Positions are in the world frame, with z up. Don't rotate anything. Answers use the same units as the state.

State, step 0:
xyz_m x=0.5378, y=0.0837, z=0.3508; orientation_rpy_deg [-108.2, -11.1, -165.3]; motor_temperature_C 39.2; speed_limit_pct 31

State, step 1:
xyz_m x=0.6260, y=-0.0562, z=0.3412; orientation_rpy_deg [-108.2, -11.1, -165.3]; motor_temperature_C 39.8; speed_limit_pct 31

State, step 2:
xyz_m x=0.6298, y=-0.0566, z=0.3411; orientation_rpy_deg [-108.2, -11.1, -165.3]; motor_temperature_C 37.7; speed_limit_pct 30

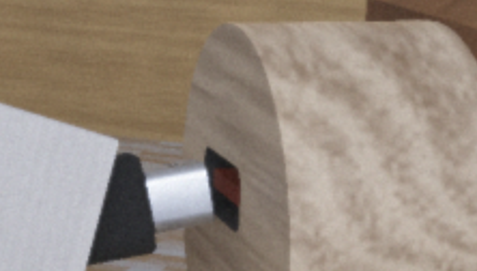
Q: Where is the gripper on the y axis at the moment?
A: -0.0566 m
